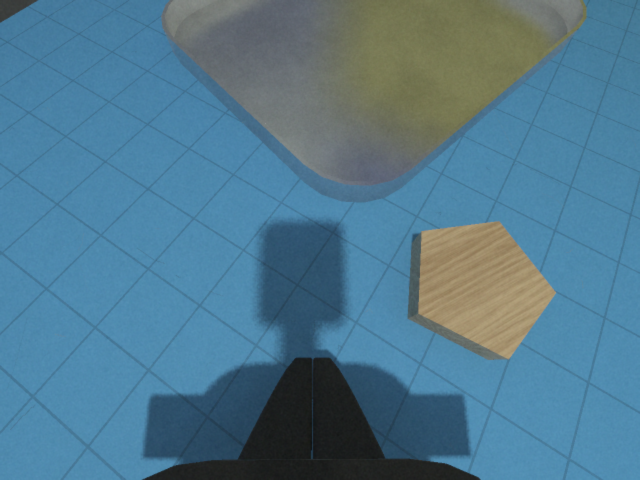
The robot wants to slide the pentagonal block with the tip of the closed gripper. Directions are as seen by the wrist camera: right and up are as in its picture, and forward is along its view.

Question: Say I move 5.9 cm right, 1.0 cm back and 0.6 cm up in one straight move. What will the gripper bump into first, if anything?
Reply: Nothing
